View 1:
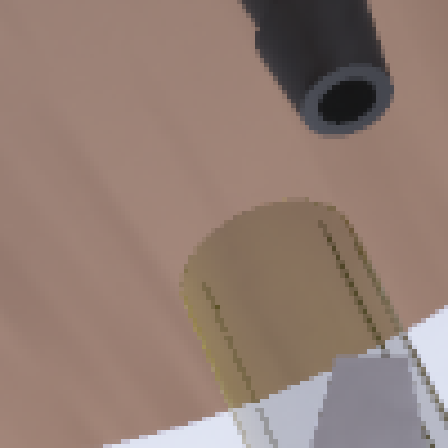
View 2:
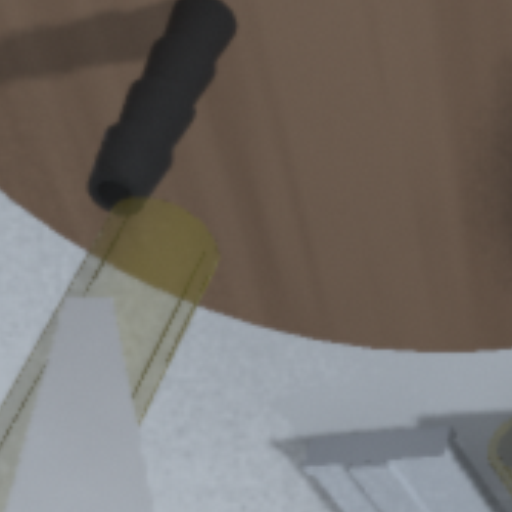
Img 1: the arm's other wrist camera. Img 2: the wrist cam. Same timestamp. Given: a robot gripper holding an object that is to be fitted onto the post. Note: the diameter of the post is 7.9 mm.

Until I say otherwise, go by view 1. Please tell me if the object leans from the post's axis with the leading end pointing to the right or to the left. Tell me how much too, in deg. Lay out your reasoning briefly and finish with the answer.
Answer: Leading end at [267, 262]
10 mm back along its center line: [324, 383]
If it were straight, that would be at [317, 385]
The difference has a component of 6.6 px to the right
At about 17.14 px/mm, that's 6.6 / 17.14 = 0.4 mm
Its back end leans asin(0.4 / 10) = 2° that way, so its leading end points to the left
Answer: 2 degrees left

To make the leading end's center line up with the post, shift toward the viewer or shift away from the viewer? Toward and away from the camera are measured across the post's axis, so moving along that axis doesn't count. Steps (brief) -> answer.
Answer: View 1: leading end at [267, 262], post at [347, 101]
View 2: leading end at [164, 238], post at [115, 194]
Let g be the gap along the axis, d the offset away from view 1's camera, and s the offset to the right in view 1
s ≈ -8.6 mm
In view 1 it looks 6.8 mm out along the axis: 0.74 g + 0.67 d + 0.03 s = 6.8
In view 2 it looks 1.6 mm out along the axis: 0.77 g - 0.54 d + 0.33 s = 1.6
Solving: g = 7.4 mm, d = 2.3 mm
Answer: Toward
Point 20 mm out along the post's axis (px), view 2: [38, 343]
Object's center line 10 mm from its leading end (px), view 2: [123, 315]
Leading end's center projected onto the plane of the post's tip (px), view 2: [188, 185]
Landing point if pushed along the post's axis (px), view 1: [233, 179]

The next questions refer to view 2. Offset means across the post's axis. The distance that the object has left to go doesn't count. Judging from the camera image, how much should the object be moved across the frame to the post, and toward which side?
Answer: 6.2 mm toward the left

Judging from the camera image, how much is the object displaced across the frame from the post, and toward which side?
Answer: 6.2 mm toward the right

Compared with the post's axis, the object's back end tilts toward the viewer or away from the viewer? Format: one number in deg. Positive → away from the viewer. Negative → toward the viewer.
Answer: 1
